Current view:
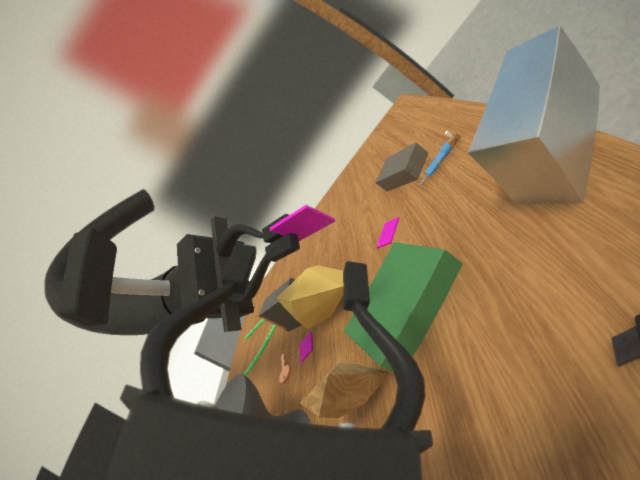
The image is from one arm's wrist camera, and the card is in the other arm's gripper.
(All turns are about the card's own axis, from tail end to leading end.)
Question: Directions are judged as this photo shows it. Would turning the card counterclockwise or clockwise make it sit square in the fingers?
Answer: Counterclockwise
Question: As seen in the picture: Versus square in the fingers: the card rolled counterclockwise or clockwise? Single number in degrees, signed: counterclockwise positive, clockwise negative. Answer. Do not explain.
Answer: -10
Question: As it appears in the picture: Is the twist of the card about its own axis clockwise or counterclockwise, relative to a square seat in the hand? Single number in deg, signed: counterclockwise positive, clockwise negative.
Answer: -10
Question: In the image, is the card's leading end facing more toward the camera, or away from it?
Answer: Toward
